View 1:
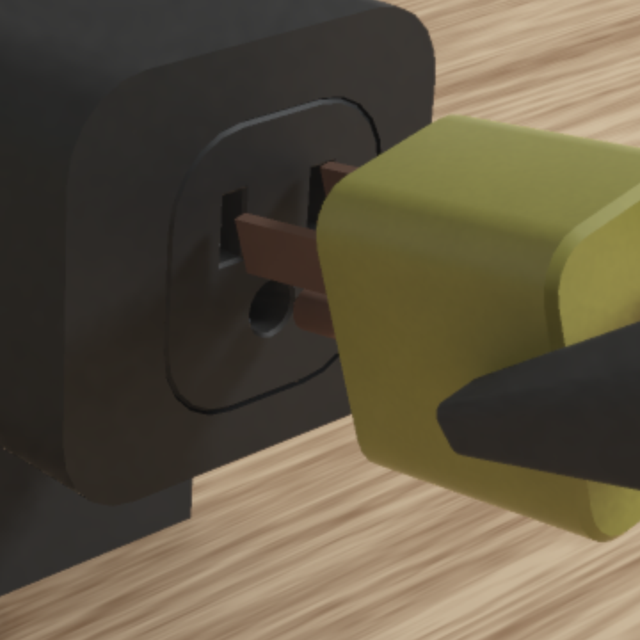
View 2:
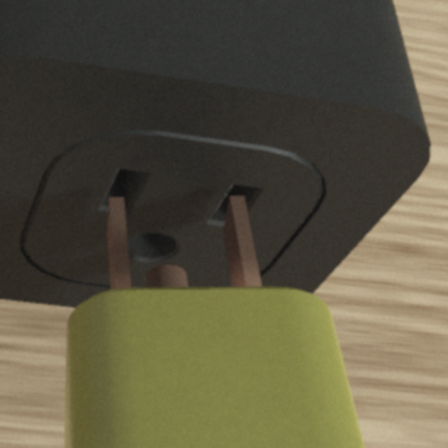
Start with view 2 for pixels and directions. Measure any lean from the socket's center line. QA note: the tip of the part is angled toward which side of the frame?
Left
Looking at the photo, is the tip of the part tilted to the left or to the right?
To the left.
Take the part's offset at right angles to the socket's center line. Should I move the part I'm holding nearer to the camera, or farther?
I should move it farther.
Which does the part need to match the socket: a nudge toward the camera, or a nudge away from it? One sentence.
It needs a nudge away from the camera.
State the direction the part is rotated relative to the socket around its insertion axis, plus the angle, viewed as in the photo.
counterclockwise, 11.9°
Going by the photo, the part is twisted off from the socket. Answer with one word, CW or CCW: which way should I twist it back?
CW
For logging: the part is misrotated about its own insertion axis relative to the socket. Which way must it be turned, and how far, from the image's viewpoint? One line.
clockwise 11.9 degrees
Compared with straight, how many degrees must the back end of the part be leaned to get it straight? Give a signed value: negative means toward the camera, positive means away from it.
+7.3°
